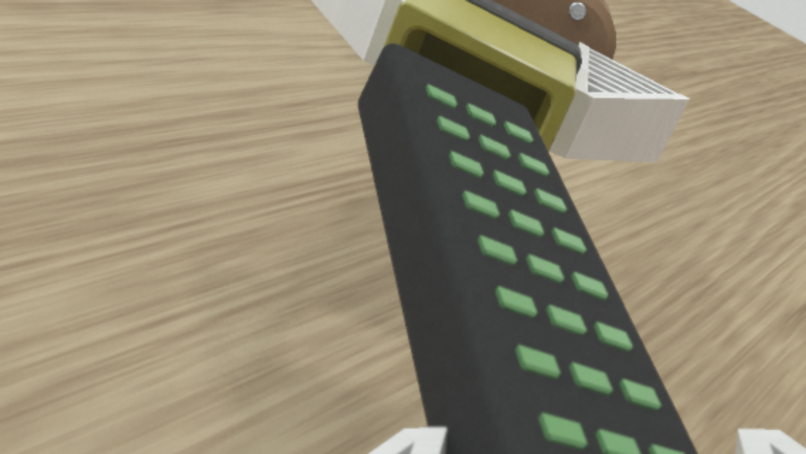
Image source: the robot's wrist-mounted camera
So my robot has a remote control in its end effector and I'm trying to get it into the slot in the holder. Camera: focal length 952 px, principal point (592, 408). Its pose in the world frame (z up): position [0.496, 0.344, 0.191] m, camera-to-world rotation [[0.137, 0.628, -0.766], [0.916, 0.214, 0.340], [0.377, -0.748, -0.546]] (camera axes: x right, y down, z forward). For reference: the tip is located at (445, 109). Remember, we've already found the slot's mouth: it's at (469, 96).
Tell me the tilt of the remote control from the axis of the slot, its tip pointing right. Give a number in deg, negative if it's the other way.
-15
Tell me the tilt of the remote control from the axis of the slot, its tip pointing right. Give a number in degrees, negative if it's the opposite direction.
-15
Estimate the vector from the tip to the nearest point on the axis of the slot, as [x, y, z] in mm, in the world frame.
[0.5, 3.0, 0.7]
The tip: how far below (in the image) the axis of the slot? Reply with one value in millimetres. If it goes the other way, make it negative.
-1
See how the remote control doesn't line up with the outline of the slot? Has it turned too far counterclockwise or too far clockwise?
clockwise
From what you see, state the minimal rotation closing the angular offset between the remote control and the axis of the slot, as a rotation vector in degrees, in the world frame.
[1, -8, -19]
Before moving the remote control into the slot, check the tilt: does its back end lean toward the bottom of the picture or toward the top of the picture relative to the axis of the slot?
down
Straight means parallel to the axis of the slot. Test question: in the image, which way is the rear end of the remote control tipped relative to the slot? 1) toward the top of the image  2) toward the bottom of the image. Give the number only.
2
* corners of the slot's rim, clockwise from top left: (411, 24), (555, 96), (524, 164), (384, 96)
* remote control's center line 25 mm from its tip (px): (468, 173)
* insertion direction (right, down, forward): [-0.01, -0.47, 0.88]
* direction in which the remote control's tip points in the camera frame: [-0.27, -0.66, 0.70]
